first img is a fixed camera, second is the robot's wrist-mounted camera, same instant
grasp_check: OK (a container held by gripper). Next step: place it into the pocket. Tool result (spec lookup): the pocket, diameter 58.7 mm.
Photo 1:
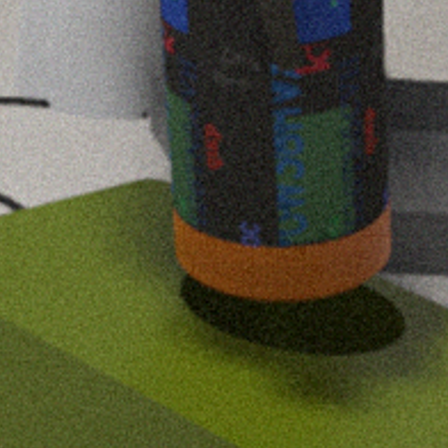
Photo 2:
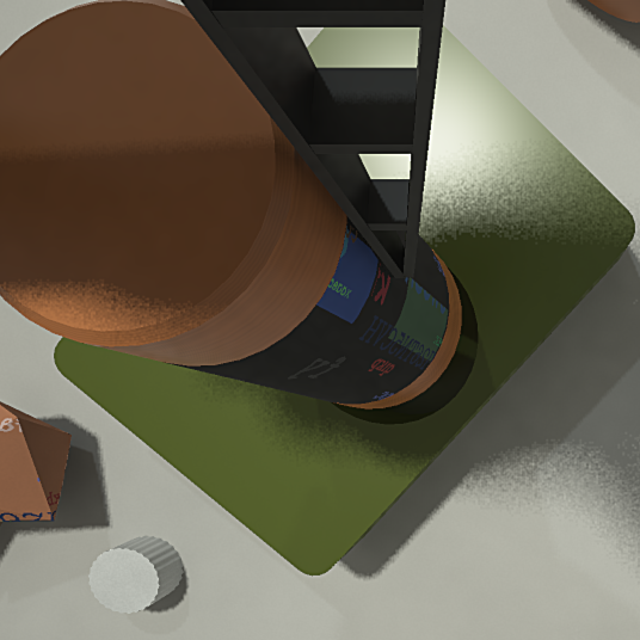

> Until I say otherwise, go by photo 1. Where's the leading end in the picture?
(282, 253)

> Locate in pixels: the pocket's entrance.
(291, 305)

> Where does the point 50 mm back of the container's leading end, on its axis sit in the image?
(273, 77)

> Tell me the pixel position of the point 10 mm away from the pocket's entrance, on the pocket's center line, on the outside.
(296, 270)

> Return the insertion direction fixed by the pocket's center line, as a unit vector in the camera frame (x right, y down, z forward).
[-0.08, 0.96, 0.26]

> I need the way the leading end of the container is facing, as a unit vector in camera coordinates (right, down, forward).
[0.12, 0.94, 0.33]

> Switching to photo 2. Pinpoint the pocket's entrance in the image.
(387, 334)

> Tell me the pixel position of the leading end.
(374, 319)

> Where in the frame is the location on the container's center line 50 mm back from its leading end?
(296, 273)

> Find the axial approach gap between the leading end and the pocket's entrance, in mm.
14 mm

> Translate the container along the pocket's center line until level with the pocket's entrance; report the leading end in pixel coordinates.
(385, 321)

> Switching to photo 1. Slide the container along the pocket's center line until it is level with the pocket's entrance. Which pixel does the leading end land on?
(274, 303)

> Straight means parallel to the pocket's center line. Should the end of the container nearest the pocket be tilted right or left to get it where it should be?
left

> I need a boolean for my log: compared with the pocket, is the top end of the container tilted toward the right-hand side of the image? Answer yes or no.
no

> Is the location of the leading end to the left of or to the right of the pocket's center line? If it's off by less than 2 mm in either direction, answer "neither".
left

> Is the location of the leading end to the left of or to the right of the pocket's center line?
left

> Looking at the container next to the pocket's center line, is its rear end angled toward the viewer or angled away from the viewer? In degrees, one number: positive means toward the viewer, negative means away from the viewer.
7

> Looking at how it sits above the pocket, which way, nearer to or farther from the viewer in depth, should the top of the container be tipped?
Away from the viewer
